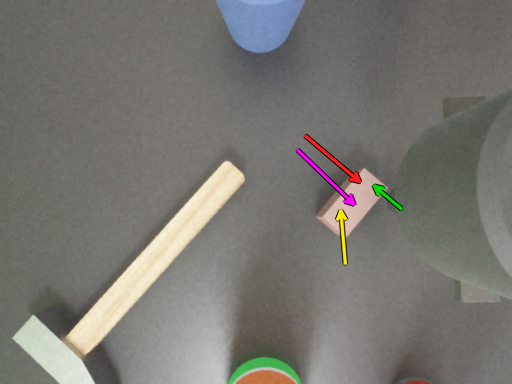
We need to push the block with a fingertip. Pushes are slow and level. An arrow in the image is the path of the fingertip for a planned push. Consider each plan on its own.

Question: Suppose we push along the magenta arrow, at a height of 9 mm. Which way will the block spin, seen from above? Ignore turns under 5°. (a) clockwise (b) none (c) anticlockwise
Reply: a

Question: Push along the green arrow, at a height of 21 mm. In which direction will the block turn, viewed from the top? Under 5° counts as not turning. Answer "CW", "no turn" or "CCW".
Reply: CCW
